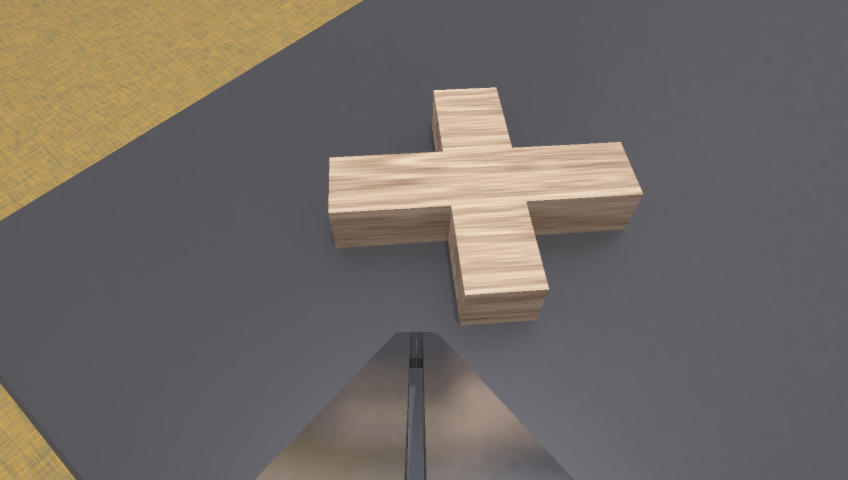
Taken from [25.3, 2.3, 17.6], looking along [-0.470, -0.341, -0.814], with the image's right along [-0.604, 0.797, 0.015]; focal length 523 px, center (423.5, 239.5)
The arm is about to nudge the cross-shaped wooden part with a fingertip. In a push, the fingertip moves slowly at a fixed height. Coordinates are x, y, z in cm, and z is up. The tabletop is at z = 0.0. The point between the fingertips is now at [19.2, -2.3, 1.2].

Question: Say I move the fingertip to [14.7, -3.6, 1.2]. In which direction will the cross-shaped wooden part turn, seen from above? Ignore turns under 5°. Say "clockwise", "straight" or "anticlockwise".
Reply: anticlockwise

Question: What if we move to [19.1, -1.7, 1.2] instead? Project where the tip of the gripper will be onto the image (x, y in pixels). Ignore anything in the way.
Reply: [433, 343]

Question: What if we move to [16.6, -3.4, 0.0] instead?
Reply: [435, 285]
